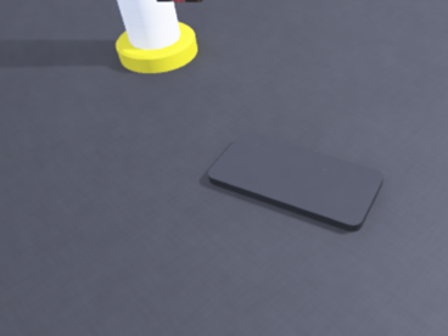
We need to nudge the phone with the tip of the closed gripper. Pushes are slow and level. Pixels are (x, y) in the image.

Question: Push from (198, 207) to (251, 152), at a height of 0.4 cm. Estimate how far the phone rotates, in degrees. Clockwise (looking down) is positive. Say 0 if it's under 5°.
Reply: 34
